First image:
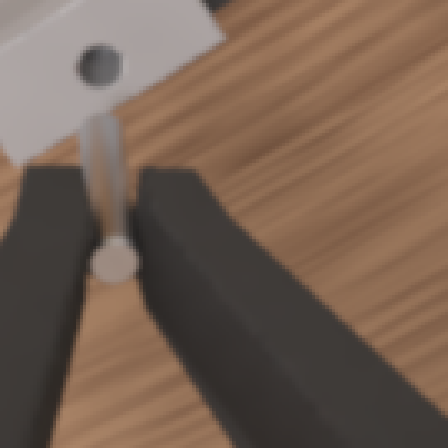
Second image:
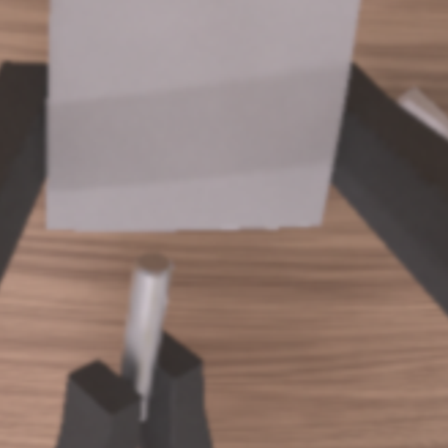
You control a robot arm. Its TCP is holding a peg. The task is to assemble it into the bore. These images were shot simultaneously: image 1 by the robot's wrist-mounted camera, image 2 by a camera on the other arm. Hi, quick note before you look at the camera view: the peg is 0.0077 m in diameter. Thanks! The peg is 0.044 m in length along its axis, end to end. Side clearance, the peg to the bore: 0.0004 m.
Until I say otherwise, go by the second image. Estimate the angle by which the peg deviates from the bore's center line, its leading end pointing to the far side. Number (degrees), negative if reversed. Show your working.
Leading end at (153, 262)
30 mm back along its center line: (137, 369)
If it were straight, that would be at (143, 366)
The difference has a component of 3.9 px to the near side
At about 3.36 px/mm, that's 3.9 / 3.36 = 1.2 mm
Its rear end leans asin(1.2 / 30) = 2° that way, so its leading end points to the far side
Answer: +2

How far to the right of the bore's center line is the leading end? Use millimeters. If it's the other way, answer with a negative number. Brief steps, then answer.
Leading end at (153, 262), bore at (182, 185)
Gap along the axis ≈ 20.3 mm
Pushed straight in, it lands at (161, 178)
Its miss has a component of 22.1 px left
Scale that way ≈ 5.56 px/mm
Offset = 22.1 / 5.56 = 4.0 mm
Answer: -4.0

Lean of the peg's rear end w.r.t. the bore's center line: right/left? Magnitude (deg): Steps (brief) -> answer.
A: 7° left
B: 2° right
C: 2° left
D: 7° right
Leading end at (153, 262)
30 mm back along its center line: (137, 369)
If it were straight, that would be at (143, 366)
The difference has a component of 5.3 px left
At about 4.79 px/mm, that's 5.3 / 4.79 = 1.1 mm
Its rear end leans asin(1.1 / 30) = 2° that way, so its leading end points right
Answer: C
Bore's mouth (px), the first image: (100, 67)
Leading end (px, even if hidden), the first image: (101, 132)
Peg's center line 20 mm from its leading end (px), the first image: (106, 184)
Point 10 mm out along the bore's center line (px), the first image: (106, 88)
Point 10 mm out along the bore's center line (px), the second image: (178, 228)
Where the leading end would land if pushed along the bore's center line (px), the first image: (90, 87)

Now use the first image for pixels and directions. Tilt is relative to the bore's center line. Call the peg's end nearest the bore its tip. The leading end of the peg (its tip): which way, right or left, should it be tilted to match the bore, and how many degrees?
Left, 3°

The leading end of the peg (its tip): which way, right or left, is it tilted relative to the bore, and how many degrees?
Right, 3°

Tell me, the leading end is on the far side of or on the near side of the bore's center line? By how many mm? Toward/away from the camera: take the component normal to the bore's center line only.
3.3 mm to the far side

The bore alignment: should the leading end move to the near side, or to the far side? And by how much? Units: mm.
3.3 mm to the near side
